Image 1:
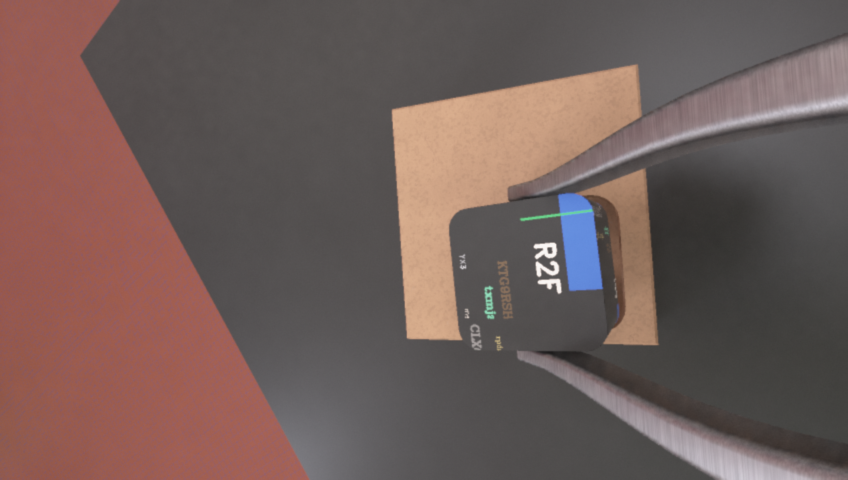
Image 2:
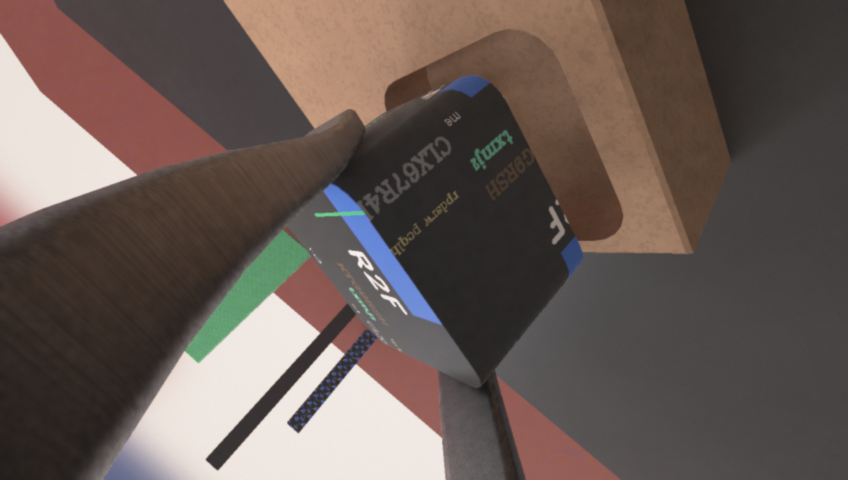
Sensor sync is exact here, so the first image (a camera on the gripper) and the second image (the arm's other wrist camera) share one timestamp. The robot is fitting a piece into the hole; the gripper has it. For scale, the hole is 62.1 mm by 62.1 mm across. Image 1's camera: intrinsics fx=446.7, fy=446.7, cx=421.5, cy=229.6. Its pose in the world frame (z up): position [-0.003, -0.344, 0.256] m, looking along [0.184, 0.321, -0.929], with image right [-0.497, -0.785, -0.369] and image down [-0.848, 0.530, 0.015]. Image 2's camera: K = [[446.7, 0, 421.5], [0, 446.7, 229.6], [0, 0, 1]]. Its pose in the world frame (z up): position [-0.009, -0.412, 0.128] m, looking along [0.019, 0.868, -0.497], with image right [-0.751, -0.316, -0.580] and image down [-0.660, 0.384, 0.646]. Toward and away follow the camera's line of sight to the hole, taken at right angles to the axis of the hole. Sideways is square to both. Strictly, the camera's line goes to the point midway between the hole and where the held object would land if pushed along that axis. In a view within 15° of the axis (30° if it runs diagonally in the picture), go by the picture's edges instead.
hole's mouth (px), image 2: (491, 159)
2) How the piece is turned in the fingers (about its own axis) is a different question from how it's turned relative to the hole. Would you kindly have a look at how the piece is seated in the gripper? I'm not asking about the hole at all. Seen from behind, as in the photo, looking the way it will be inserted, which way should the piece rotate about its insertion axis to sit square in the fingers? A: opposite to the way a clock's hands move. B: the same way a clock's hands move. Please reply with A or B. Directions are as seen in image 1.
B
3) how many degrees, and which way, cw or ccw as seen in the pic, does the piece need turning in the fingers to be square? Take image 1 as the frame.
3° cw
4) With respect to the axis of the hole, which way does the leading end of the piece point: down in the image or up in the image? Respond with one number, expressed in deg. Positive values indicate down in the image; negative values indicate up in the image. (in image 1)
1
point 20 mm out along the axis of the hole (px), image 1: (545, 269)
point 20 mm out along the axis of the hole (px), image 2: (453, 202)
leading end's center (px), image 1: (547, 268)
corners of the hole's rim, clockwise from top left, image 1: (480, 204), (617, 192), (627, 332), (489, 330)
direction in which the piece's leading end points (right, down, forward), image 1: [0.48, 0.01, 0.88]
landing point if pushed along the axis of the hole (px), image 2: (492, 160)
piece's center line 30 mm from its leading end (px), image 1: (528, 273)
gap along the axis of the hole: 12.4 mm
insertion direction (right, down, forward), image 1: [0.37, -0.02, 0.93]
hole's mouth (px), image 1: (549, 265)
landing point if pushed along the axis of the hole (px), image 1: (550, 265)
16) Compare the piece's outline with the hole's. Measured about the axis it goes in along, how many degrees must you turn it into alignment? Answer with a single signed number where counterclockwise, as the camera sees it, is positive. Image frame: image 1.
-3 degrees
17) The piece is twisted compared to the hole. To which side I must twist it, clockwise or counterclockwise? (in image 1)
Clockwise
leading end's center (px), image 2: (469, 186)
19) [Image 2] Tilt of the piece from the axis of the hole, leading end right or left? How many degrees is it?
right, 5 deg
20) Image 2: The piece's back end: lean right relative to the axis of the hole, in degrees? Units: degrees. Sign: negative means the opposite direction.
-5
